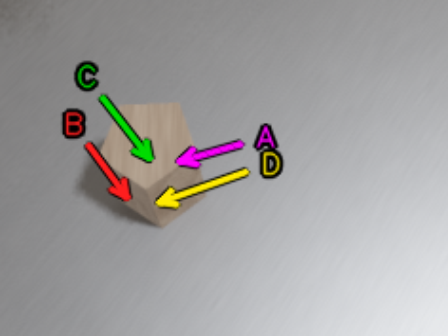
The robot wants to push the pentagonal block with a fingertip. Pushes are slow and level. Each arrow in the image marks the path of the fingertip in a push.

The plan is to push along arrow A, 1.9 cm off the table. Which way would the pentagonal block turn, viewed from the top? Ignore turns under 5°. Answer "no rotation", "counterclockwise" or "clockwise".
no rotation
